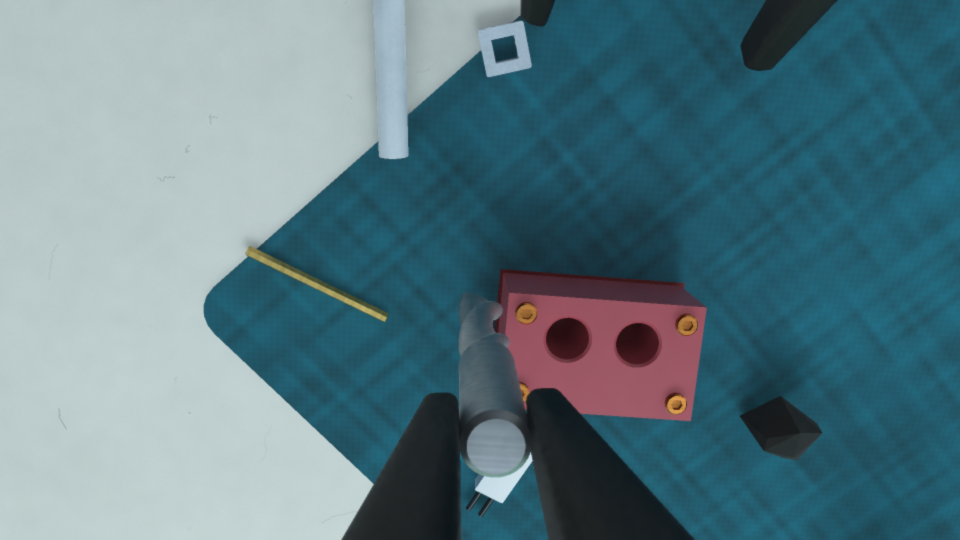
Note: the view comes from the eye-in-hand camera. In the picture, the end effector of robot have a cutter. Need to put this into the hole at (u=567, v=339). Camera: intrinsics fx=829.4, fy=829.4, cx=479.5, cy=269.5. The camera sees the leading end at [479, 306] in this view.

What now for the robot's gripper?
Shift the cutter 21.7 mm right and 17.9 mm away from the camera. Then push it straight in.

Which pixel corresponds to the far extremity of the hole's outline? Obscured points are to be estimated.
[573, 359]

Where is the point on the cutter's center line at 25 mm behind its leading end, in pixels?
[482, 329]

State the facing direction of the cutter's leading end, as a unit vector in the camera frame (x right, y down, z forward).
[-0.03, -0.20, 0.98]

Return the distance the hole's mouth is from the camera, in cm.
24.7 cm

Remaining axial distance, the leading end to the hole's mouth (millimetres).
2.0 mm

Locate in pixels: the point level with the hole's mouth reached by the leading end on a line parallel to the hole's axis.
[479, 304]

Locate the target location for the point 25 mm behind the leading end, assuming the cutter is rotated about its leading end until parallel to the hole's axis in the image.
[482, 329]
